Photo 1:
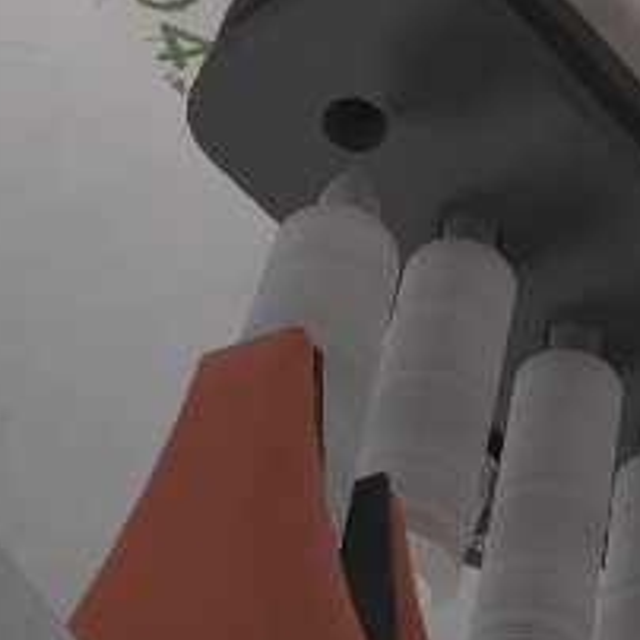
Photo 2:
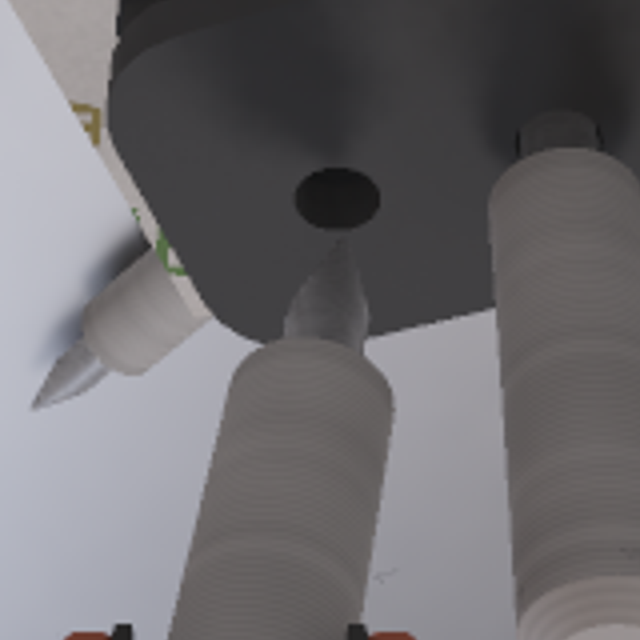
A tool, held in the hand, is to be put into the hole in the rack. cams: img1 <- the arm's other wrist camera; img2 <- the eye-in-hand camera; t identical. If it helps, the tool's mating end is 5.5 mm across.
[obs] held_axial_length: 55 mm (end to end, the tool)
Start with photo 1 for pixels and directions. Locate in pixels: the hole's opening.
[354, 125]
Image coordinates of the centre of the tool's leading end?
[361, 164]
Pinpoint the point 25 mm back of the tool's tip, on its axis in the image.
[321, 311]
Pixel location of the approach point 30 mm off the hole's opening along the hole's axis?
[285, 337]
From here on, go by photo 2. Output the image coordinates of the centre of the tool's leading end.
[343, 242]
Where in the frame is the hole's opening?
[337, 199]
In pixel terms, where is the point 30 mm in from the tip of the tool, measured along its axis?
[283, 543]
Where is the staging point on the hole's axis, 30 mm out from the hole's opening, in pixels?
[337, 520]
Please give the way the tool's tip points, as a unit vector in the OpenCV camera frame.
[0.16, -0.72, 0.67]
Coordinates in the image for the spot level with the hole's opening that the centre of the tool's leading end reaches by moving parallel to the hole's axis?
[343, 180]
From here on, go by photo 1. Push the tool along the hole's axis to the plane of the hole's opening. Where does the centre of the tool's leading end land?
[374, 124]
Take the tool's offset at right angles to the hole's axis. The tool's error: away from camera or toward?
Toward the camera.
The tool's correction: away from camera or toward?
Away from the camera.
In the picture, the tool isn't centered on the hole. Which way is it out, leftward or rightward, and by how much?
Rightward, 1.7 mm
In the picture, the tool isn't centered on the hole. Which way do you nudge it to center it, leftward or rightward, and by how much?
Leftward, 1.7 mm
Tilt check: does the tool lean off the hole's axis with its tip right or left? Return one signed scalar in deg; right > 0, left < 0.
-1
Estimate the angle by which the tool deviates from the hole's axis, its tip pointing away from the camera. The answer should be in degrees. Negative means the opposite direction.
+10
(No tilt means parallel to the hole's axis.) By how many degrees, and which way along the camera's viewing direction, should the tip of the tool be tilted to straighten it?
10° toward the camera
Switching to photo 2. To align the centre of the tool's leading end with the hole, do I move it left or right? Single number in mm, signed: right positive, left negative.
-0.4
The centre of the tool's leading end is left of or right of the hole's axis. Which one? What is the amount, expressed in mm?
right, 0.4 mm
